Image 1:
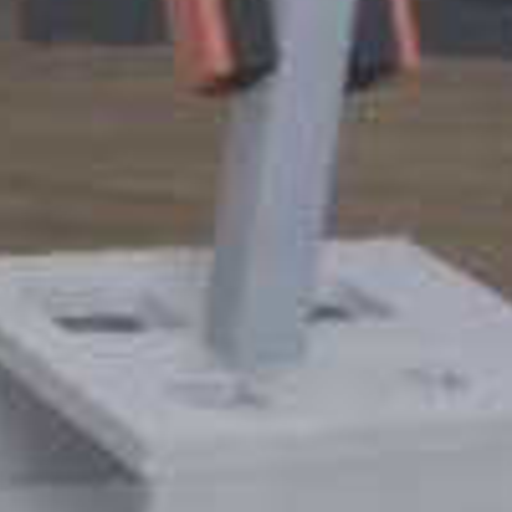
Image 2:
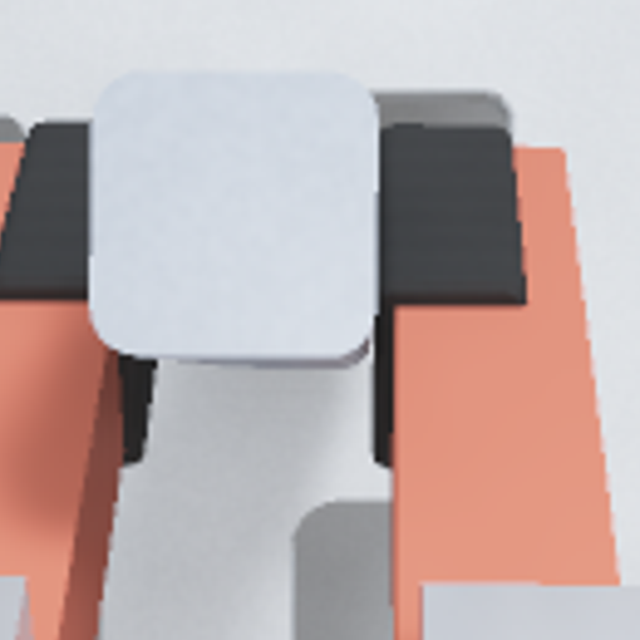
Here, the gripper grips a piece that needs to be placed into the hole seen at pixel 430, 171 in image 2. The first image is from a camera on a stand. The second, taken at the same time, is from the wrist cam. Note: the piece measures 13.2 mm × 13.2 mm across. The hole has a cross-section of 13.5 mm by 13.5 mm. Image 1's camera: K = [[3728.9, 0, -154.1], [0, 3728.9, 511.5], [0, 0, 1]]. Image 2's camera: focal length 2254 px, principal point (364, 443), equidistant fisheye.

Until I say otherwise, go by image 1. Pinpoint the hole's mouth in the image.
(217, 392)
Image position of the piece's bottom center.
(252, 350)
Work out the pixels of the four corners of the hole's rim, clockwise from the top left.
(158, 379), (234, 374), (276, 404), (199, 410)
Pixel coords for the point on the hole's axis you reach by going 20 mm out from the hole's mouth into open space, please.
(234, 269)
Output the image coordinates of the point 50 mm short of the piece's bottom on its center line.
(295, 43)
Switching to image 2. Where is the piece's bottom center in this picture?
(292, 288)
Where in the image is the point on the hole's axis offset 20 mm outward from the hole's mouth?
(439, 143)
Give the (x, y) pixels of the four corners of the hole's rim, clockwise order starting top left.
(350, 92), (510, 93), (510, 252), (349, 251)
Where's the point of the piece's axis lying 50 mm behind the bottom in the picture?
(265, 254)
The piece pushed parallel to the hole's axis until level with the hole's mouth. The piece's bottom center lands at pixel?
(292, 290)
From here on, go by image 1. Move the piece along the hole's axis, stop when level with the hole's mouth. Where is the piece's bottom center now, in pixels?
(250, 365)
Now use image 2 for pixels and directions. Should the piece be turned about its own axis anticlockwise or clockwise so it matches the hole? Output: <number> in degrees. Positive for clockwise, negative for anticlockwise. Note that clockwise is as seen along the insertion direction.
0
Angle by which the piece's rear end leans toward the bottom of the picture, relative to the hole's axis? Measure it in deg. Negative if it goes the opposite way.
1
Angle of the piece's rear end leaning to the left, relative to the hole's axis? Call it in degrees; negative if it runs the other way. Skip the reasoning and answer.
0
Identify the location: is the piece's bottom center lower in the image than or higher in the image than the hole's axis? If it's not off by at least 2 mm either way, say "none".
lower
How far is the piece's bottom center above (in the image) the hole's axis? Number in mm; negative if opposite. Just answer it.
-10.0
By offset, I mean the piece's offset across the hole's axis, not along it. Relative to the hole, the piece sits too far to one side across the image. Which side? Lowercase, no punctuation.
left
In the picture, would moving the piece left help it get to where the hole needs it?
No
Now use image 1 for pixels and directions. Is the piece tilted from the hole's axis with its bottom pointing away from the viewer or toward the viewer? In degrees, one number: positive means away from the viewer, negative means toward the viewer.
-1
